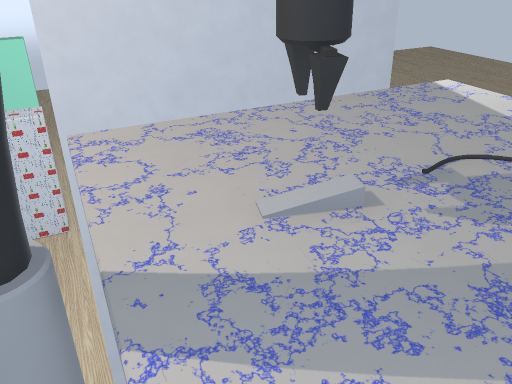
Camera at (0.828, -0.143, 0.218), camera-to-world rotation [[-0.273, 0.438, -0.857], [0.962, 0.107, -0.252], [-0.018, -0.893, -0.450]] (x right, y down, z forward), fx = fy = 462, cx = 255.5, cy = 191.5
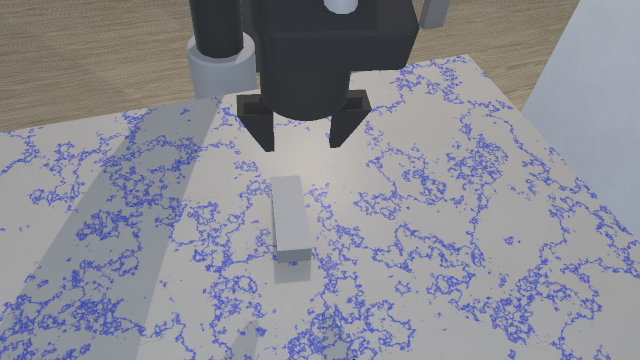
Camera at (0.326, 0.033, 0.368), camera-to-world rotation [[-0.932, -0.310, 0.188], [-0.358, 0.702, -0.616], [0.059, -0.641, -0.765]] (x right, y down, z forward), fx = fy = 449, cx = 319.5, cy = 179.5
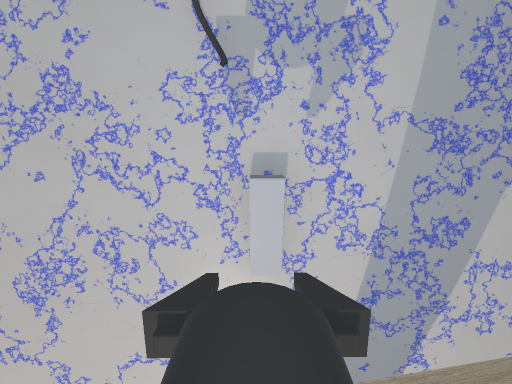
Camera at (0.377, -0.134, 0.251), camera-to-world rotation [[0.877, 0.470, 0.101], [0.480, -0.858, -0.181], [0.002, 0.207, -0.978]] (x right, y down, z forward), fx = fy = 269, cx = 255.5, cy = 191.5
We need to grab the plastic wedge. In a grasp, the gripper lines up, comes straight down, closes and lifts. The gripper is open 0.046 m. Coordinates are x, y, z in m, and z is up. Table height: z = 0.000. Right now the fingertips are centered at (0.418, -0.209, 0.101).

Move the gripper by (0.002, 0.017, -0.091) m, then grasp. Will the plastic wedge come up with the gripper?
Yes.
